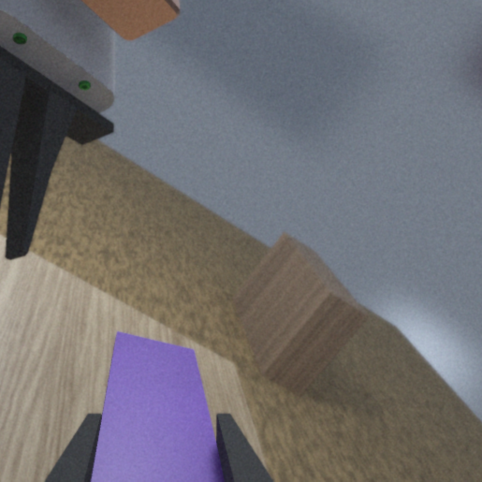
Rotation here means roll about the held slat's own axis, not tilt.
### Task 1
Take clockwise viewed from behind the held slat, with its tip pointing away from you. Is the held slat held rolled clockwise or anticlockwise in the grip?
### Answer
clockwise
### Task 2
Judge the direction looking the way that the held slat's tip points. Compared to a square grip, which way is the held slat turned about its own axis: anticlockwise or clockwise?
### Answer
clockwise
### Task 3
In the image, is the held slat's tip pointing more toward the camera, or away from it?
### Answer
away
